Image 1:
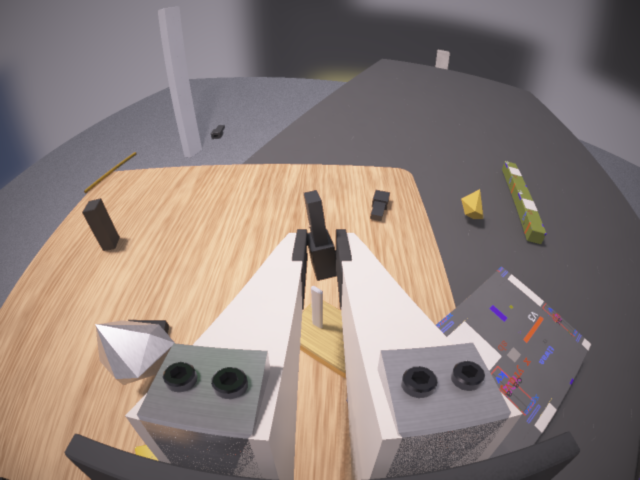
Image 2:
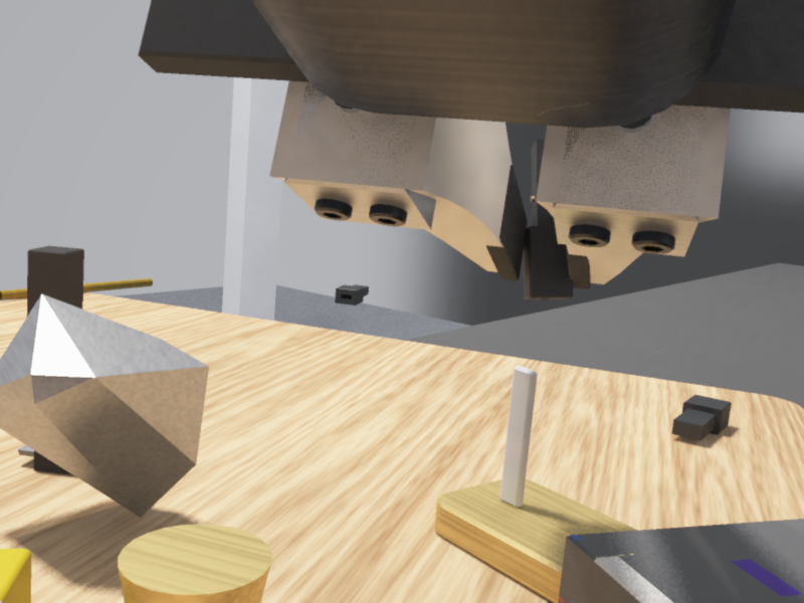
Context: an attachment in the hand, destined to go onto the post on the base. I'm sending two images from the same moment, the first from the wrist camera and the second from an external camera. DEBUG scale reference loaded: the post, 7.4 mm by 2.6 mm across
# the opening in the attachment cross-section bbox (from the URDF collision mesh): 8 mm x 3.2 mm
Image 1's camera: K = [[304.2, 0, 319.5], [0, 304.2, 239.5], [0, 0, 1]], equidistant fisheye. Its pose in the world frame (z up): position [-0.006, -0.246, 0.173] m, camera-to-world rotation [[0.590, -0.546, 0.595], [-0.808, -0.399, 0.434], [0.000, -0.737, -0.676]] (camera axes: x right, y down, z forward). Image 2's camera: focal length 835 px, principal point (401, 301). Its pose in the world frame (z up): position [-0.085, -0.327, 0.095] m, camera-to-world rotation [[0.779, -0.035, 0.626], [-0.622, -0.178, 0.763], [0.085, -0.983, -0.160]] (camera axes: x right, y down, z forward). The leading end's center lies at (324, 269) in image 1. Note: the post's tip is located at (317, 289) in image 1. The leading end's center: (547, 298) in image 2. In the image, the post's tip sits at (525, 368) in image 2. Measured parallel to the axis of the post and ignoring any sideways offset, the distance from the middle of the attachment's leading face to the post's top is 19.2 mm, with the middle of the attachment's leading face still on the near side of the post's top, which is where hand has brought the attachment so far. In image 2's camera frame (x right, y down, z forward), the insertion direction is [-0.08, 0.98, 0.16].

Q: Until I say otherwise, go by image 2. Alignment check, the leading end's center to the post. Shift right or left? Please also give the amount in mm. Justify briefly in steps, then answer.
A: Leading end at (547, 298), post at (525, 368)
Gap along the axis ≈ 19.2 mm
Pushed straight on, it lands at (538, 373)
Its miss has a component of 13.5 px right
Scale that way ≈ 3.96 px/mm
Offset = 13.5 / 3.96 = 3.4 mm
So: left, 3.4 mm
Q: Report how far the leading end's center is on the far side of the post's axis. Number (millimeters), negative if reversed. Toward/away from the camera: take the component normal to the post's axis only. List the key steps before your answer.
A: Image 2: leading end at (547, 298), post at (525, 368)
Image 1: leading end at (324, 269), post at (317, 289)
Let g be the gap along the axis, d the offset away from image 2's camera, and s the offset to the right in image 2
s ≈ 3.4 mm
In image 2 it looks 18.0 mm out along the axis: 0.97 g + 0.22 d = 18.0
In image 1 it looks 9.6 mm out along the axis: 0.62 g + 0.78 d + 0.06 s = 9.6
Solving: g = 19.3 mm, d = -3.3 mm
So: -3.3
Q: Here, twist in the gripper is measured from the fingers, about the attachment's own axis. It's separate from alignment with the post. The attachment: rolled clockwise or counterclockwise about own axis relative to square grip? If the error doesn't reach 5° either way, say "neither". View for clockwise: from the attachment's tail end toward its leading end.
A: counterclockwise
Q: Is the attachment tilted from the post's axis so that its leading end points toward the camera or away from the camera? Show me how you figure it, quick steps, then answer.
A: If it were straight, the attachment would be seen about 82° from end-on
It's seen about 91° from end-on
Its tail end leans 91 - 82 = 9° away from the camera, so its leading end points toward the camera
So: toward
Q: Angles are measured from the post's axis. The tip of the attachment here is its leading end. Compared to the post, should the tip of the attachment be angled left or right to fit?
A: Left.
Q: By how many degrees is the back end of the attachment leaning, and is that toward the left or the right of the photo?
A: 7°, toward the left.
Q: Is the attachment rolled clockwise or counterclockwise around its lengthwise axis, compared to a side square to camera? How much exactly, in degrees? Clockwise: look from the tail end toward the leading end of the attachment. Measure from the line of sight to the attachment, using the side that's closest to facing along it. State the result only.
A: counterclockwise, 8°
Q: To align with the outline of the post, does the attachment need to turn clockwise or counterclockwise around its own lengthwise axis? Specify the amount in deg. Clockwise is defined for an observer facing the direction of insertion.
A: counterclockwise, 41°
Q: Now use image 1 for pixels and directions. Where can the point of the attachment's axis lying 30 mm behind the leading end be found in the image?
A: (315, 214)
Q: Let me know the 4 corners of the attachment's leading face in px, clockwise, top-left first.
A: (310, 262), (331, 257), (339, 276), (317, 281)
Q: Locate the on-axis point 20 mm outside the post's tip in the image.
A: (316, 263)
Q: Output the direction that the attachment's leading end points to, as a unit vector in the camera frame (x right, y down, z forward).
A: [0.14, 0.82, 0.56]
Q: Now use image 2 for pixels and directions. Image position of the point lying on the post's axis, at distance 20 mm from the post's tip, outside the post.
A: (534, 292)
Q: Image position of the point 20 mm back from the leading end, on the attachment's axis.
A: (546, 218)
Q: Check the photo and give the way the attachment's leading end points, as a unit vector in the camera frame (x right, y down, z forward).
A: [0.01, 1.00, -0.01]
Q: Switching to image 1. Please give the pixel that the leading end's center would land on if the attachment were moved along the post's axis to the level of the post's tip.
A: (324, 293)
